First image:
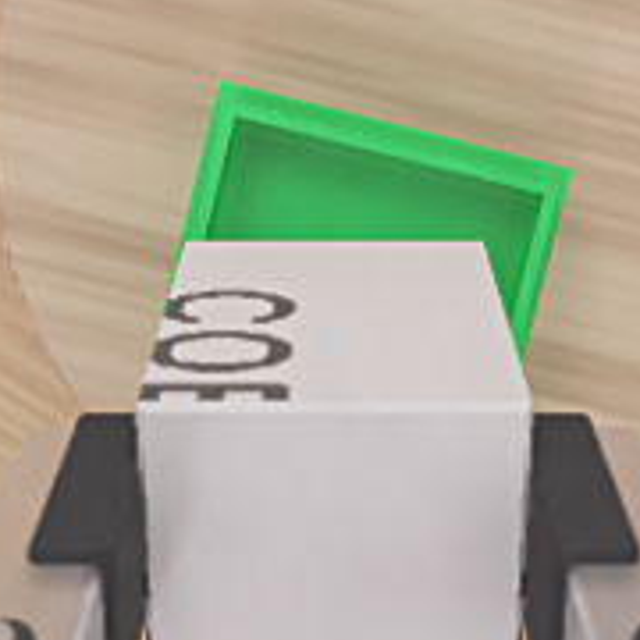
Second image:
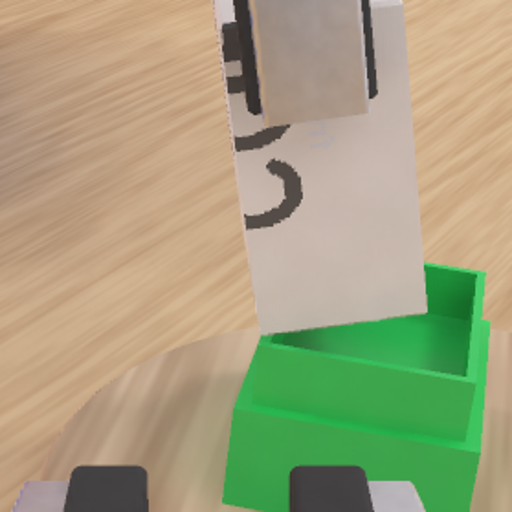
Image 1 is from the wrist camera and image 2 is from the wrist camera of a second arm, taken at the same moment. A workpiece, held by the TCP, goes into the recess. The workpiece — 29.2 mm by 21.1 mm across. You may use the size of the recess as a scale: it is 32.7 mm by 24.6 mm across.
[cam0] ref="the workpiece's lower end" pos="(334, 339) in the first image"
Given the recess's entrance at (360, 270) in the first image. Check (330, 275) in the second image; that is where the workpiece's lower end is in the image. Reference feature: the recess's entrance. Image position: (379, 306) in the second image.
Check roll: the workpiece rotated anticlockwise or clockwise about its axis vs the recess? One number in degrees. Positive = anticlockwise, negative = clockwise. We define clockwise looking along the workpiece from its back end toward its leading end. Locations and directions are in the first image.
13.9

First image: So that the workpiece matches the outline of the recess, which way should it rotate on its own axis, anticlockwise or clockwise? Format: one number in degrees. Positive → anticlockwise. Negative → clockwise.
-13.9

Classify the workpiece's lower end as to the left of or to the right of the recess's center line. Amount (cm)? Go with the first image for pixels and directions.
Left, 0.26 cm

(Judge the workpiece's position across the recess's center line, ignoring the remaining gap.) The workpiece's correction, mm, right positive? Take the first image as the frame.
2.6 mm

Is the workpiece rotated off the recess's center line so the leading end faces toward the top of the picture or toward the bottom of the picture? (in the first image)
Up

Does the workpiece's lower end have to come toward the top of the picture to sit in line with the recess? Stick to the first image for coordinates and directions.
Yes

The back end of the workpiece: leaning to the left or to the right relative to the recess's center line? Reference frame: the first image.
Right

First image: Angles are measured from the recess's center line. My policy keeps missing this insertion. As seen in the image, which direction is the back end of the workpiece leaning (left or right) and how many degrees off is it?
Right, 1.7 degrees
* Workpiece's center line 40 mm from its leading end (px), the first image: (334, 526)
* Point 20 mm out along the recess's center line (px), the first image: (356, 291)
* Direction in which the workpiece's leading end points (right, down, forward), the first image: [0.00, -0.28, 0.96]
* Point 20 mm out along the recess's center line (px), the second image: (401, 166)
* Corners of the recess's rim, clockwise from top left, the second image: (305, 245), (477, 273), (466, 377), (270, 342)
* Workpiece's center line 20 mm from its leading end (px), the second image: (315, 137)
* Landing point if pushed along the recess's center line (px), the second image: (327, 294)
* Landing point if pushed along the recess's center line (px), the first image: (335, 336)

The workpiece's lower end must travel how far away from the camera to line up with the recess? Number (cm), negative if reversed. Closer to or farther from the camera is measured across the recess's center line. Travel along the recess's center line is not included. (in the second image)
-0.12

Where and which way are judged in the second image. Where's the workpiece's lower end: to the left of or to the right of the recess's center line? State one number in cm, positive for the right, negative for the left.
-0.71

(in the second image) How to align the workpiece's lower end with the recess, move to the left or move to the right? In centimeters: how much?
Right, 0.71 cm

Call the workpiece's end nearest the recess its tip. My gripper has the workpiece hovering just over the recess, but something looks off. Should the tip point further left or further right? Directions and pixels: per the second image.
Further left.

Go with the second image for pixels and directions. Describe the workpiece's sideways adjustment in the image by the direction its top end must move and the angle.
Right, 12.5°
